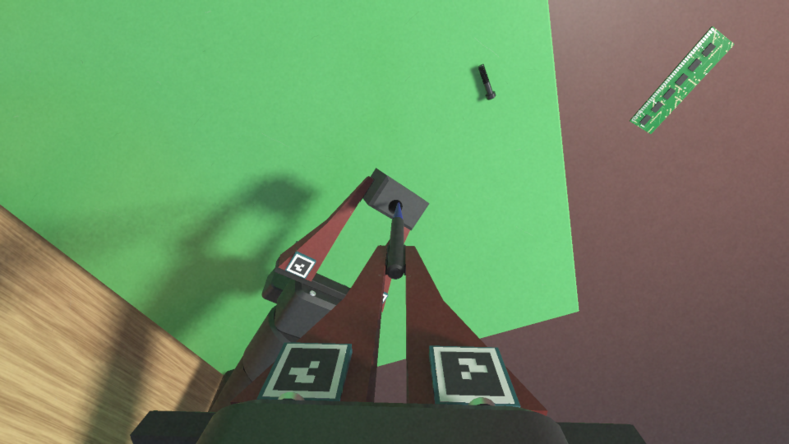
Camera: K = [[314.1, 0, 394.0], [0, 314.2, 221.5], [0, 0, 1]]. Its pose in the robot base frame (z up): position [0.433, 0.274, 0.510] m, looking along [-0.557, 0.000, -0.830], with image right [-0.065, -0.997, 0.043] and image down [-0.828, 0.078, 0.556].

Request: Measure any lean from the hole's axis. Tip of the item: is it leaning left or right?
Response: Right.
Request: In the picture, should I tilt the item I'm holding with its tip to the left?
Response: Yes
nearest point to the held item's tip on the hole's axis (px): [398, 210]
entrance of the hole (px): [395, 206]
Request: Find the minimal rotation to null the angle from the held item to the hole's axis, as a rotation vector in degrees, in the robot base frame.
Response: [18, 1, -4]
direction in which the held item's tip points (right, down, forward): [0.03, -0.36, 0.93]
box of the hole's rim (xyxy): [388, 199, 402, 214]
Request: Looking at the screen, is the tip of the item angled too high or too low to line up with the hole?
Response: Too high
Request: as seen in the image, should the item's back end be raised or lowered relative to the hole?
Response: it should be raised.
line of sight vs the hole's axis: 23°
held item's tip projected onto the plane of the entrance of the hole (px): [395, 200]
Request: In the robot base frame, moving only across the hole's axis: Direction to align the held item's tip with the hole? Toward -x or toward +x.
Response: -x
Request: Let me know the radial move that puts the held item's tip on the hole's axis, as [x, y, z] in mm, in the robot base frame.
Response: [-4.8, 0.1, 1.2]
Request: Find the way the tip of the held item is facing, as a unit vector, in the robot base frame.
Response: [-0.22, -0.05, -0.97]
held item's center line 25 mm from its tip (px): [397, 215]
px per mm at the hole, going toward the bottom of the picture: 1.3
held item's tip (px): [398, 203]
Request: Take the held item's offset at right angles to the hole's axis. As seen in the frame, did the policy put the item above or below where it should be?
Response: Above
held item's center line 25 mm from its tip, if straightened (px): [410, 213]
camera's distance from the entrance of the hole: 23.0 cm
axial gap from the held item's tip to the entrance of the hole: 8.5 mm
